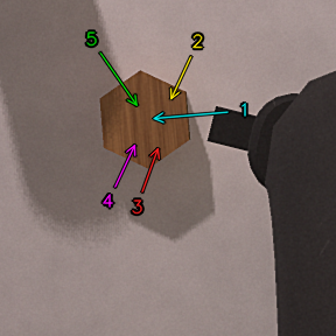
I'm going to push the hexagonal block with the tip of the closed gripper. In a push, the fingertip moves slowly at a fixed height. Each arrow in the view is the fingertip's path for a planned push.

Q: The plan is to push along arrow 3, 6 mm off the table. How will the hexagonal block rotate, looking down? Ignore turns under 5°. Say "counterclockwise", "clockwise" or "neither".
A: counterclockwise
